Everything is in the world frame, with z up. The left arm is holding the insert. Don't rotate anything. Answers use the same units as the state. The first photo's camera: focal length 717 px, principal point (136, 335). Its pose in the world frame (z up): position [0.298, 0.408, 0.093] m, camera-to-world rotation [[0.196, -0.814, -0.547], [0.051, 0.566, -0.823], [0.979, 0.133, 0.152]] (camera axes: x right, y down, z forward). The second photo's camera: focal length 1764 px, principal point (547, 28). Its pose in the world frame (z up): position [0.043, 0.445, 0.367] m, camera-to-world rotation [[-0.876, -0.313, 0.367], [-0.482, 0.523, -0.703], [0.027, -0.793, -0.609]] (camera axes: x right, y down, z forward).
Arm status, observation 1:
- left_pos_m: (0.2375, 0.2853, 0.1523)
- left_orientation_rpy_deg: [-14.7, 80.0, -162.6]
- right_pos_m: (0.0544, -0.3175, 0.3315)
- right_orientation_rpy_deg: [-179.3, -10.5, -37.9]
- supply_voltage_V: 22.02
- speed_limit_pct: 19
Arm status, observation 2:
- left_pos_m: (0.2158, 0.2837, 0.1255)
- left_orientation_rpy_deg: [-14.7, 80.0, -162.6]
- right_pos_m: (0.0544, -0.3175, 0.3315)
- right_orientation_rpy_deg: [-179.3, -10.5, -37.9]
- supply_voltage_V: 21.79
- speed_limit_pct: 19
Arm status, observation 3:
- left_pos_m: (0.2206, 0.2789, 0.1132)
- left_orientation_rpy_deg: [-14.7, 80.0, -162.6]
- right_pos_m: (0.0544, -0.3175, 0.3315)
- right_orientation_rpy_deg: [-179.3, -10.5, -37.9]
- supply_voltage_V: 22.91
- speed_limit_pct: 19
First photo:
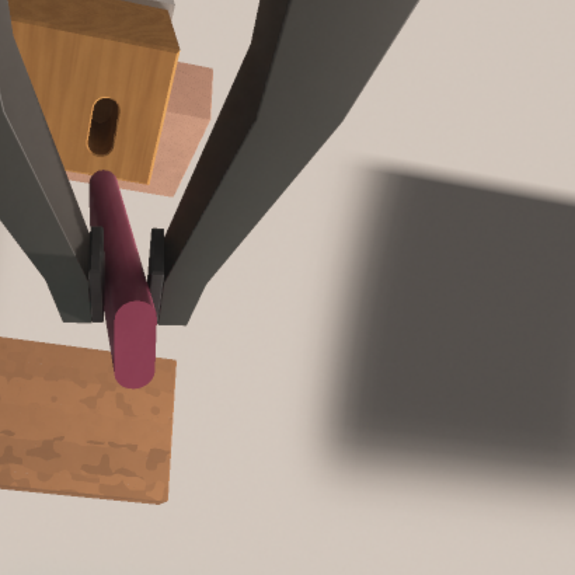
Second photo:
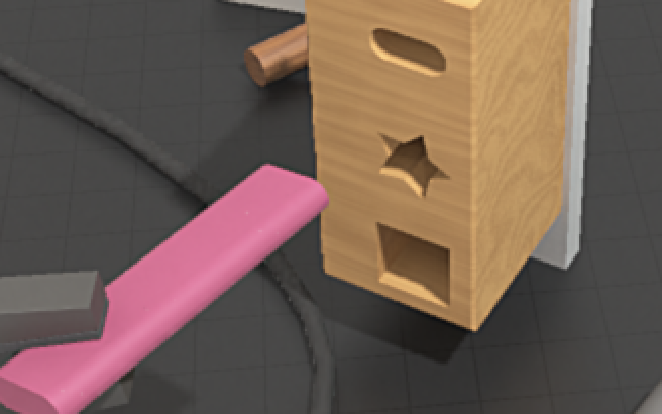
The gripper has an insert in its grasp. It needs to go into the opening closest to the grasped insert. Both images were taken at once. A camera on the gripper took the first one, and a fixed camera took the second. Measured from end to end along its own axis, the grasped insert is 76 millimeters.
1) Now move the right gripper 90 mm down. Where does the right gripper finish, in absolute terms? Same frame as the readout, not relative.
(0.0544, -0.3175, 0.2415)
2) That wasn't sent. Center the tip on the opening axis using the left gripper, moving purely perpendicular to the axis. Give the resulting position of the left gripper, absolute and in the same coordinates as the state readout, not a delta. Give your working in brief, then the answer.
Now at (0.2206, 0.2789, 0.1132)
Move by (0.0017, 0.0001, -0.0002)
x: 0.2206 + 0.0017 = 0.2223
y: 0.2789 + 0.0001 = 0.2790
z: 0.1132 - 0.0002 = 0.1130
Answer: (0.2223, 0.2790, 0.1130)
